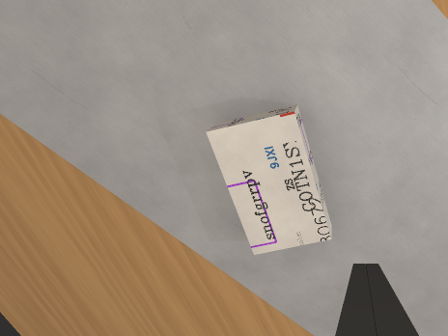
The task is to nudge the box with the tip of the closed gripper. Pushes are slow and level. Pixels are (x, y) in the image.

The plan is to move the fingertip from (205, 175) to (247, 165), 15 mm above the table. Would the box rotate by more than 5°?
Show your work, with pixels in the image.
In the image, it goes mostly right.
The center of mass is at (274, 183).
The push's line passes above the center of mass.
Pushing right, above the center of mass, turns it clockwise.
Answer: Yes
